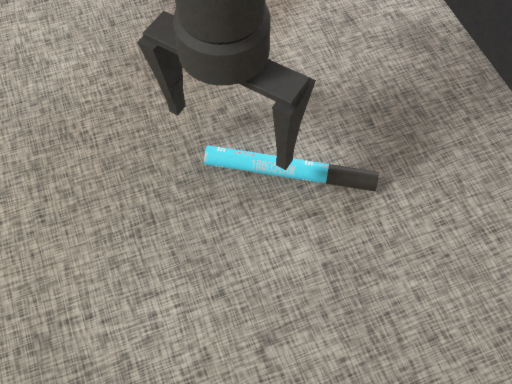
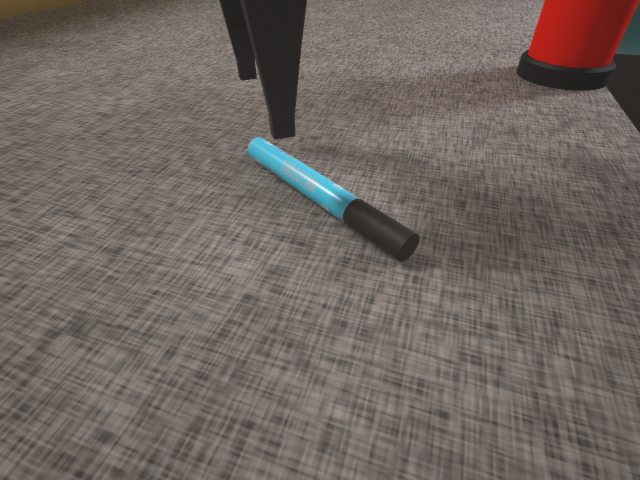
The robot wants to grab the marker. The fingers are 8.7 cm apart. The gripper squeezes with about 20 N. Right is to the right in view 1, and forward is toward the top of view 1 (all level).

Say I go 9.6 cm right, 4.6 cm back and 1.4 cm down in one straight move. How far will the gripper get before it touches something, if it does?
All the way
